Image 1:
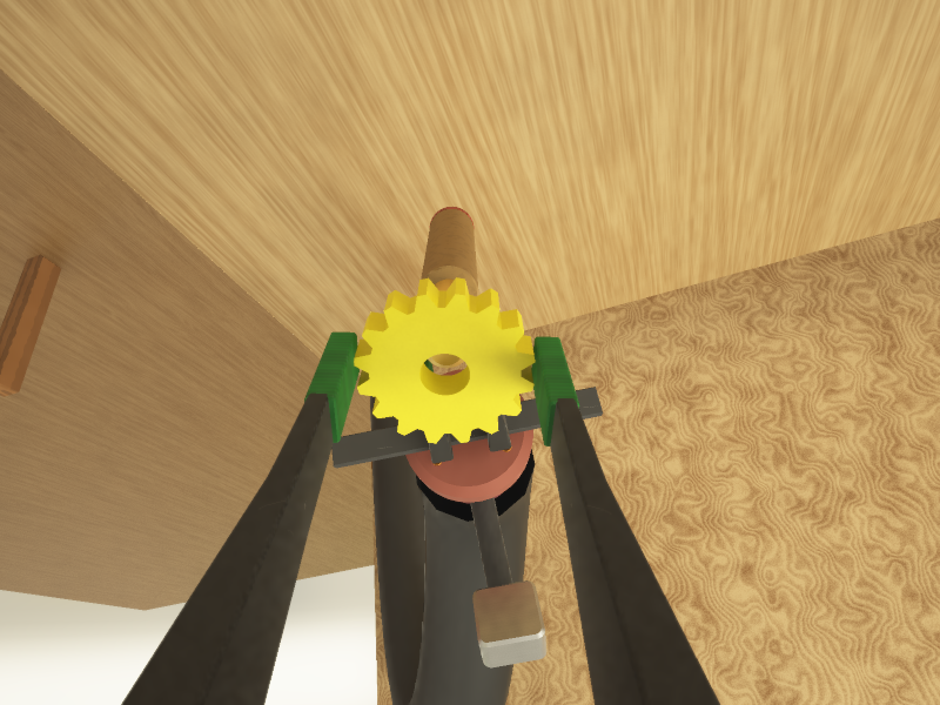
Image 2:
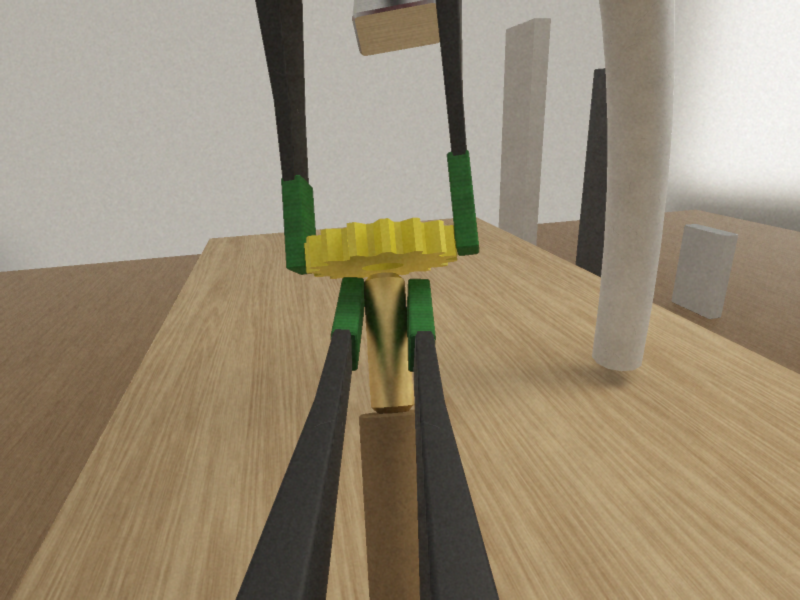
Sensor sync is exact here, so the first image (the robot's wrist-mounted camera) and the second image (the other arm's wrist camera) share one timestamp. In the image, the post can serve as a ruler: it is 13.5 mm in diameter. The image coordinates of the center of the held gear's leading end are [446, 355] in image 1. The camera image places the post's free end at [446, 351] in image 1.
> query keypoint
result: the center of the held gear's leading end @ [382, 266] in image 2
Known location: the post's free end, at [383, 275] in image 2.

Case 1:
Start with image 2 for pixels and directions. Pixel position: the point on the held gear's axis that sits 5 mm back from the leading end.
[381, 251]
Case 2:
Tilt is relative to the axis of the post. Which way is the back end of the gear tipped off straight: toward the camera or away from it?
The back end is tipped toward the camera.
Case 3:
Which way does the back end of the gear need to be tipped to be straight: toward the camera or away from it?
The back end needs to be tipped away from the camera.
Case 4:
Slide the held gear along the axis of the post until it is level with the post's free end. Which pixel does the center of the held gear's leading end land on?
[383, 275]
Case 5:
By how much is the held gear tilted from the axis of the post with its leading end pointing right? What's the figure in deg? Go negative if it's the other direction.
1
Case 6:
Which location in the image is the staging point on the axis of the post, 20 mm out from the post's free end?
[379, 217]
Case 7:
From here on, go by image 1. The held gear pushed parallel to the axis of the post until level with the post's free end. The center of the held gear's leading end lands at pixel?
[446, 350]
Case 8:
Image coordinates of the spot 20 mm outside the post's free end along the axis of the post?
[444, 386]
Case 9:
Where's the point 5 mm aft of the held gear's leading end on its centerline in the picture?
[445, 365]
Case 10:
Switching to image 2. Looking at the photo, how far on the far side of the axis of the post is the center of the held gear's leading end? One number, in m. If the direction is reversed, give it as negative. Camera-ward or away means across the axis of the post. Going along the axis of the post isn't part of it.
0.0001
